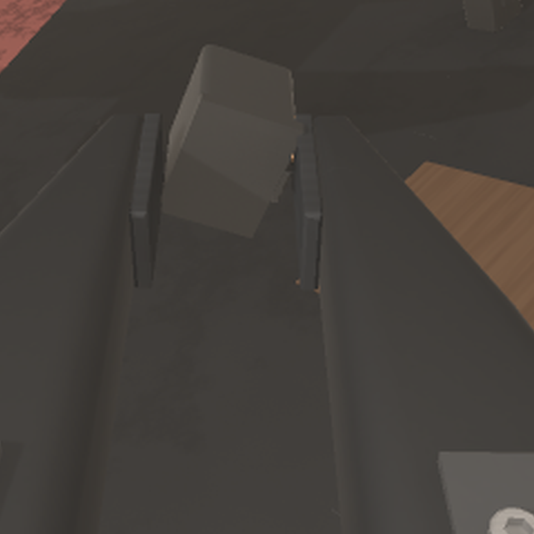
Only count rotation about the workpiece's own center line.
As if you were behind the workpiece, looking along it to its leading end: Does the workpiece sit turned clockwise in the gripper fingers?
Yes
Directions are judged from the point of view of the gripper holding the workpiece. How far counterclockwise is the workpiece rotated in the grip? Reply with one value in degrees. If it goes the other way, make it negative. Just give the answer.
-20
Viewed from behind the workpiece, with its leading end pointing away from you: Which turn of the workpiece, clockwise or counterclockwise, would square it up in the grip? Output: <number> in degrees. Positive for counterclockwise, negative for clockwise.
20
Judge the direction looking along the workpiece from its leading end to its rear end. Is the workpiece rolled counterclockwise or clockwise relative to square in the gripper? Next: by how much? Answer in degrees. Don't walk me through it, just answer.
20 degrees counterclockwise
